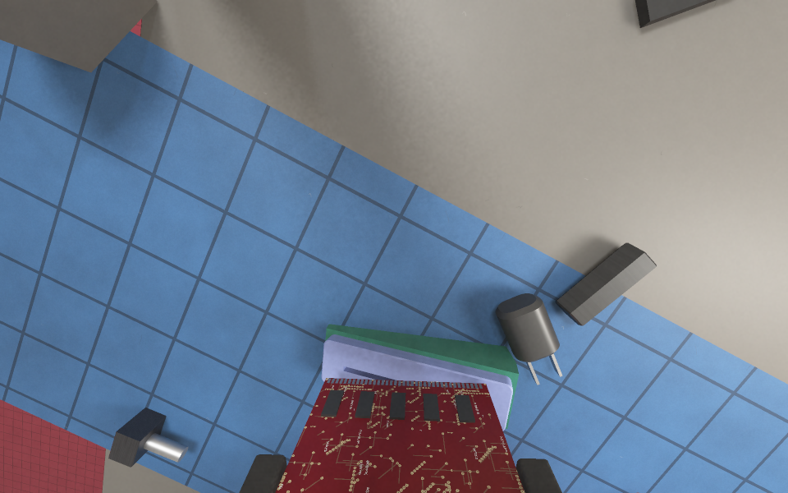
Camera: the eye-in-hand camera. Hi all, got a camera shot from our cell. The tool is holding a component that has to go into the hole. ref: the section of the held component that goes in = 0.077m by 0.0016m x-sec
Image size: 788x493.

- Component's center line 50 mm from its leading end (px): (400, 482)
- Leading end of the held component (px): (404, 381)
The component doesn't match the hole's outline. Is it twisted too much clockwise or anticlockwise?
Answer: anticlockwise
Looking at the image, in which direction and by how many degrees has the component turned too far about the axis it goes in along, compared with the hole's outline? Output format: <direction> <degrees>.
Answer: counterclockwise 6.2
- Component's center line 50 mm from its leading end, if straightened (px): (370, 471)
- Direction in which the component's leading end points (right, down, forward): [0.06, -0.21, 0.98]
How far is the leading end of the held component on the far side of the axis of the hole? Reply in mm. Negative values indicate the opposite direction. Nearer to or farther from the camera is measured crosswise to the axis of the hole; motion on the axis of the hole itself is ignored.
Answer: -7
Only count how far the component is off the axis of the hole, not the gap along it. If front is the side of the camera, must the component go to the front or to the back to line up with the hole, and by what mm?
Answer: To the back, 7 mm.
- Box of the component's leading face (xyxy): [329, 377, 482, 386]
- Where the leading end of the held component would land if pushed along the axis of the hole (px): (408, 371)
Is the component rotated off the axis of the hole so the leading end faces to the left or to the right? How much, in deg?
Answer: Left, 11.7°
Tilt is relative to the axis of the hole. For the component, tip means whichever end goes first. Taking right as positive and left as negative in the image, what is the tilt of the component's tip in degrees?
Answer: -11.7°
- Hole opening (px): (413, 387)
